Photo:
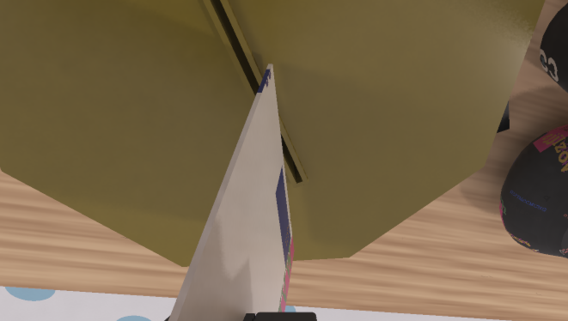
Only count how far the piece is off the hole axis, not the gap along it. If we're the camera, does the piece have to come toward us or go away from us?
toward us
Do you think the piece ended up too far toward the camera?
No
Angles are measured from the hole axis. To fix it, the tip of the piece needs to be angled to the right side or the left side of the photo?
It needs to be angled to the left side.
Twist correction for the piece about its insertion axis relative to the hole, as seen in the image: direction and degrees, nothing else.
counterclockwise 15°
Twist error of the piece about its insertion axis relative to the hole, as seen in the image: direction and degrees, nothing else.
clockwise 15°
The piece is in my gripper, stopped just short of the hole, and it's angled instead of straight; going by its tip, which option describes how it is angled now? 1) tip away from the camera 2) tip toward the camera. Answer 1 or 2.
1
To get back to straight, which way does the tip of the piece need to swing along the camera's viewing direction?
Toward the camera
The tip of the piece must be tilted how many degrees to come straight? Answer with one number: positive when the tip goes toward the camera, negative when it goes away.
+3°
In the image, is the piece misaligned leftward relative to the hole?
No
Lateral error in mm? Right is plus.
4 mm
